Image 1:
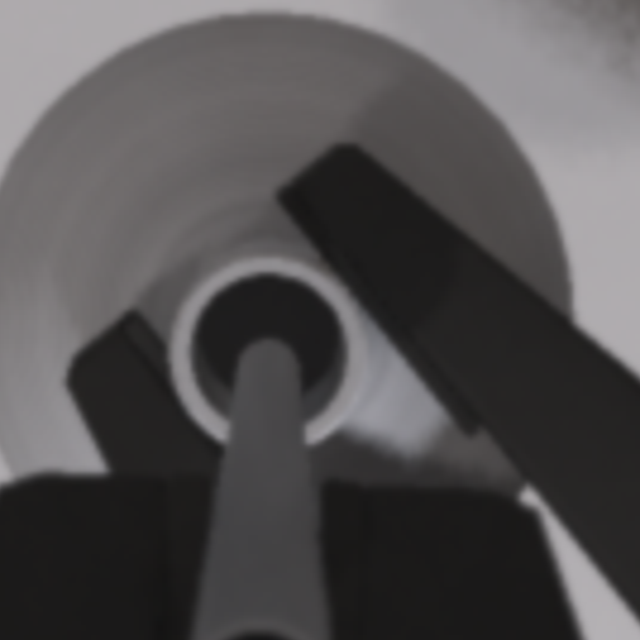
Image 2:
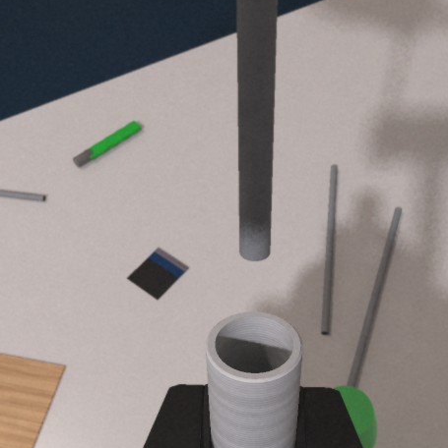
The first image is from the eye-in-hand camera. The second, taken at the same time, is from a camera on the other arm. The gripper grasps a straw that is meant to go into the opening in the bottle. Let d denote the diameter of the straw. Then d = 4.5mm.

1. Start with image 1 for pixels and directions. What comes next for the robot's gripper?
It's lined up and straight, so guide it straight in.
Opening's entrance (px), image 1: (268, 352)
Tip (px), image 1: (268, 370)
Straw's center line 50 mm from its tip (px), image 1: (266, 434)
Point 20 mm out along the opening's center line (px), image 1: (268, 371)
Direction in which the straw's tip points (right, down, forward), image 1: [0.07, 0.13, 0.99]
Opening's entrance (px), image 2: (254, 343)
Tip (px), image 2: (254, 251)
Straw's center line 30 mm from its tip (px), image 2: (256, 44)
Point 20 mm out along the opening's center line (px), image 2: (254, 246)
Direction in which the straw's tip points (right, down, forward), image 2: [0.03, 0.79, 0.61]
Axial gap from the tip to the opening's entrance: 19.0 mm
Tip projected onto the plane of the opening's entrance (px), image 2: (254, 343)
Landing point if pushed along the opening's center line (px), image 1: (268, 352)
